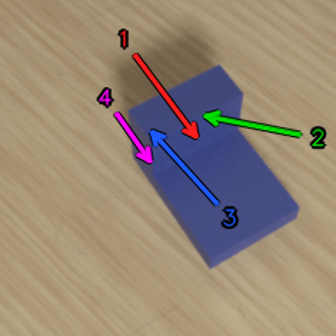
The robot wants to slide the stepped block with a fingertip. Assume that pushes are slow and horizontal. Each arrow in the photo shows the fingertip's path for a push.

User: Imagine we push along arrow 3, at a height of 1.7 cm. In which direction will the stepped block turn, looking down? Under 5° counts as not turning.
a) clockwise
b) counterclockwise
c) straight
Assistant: a
